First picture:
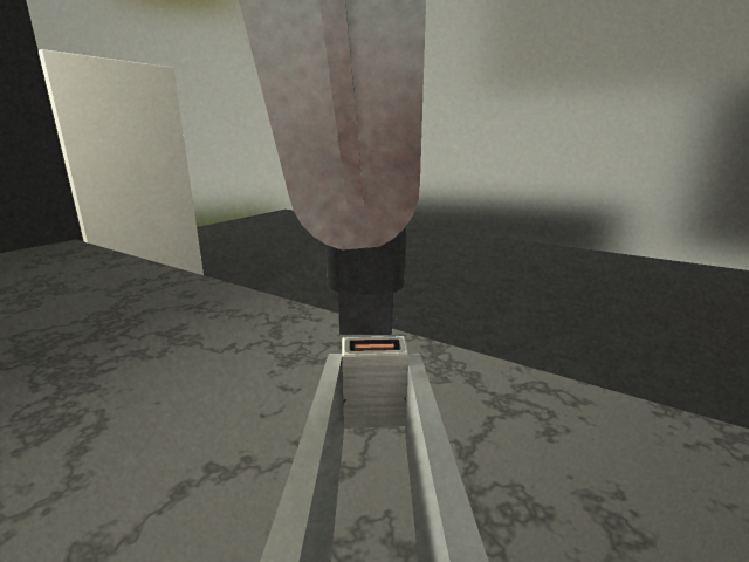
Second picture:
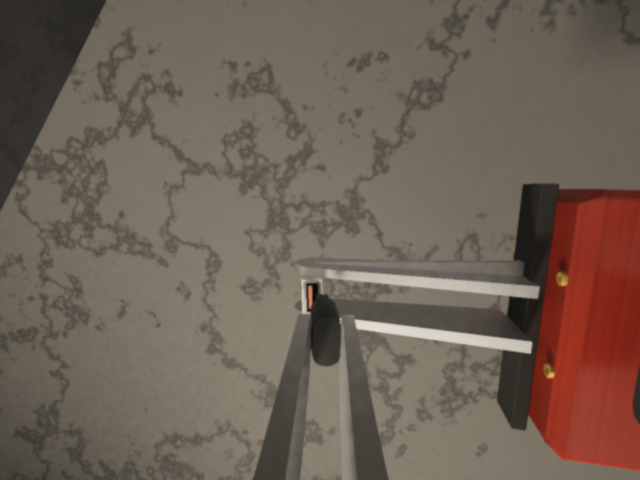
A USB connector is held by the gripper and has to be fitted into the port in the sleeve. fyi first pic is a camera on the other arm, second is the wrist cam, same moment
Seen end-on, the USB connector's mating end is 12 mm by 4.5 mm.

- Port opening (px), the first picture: (374, 345)
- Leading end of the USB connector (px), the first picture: (365, 329)
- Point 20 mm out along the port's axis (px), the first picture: (375, 270)
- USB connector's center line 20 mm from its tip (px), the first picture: (365, 250)
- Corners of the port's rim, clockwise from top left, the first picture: (349, 340), (398, 338), (401, 350), (349, 351)
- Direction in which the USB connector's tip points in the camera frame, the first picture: [-0.01, 0.88, 0.47]
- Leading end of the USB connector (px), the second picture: (321, 308)
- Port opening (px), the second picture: (312, 297)
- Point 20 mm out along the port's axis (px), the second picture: (309, 314)
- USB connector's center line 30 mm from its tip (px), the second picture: (326, 341)
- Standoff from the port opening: 0.0068 m
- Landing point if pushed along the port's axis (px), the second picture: (322, 303)
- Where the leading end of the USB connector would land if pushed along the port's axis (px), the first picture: (365, 354)
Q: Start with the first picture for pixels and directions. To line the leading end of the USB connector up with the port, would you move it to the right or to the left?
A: Right
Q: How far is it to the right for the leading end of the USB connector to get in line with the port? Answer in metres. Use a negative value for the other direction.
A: 0.0022
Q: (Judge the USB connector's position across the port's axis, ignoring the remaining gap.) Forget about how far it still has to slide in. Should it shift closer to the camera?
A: No
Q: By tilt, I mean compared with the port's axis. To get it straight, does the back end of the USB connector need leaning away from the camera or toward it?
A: Away from the camera
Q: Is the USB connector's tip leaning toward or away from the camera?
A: It's leaning away from the camera.
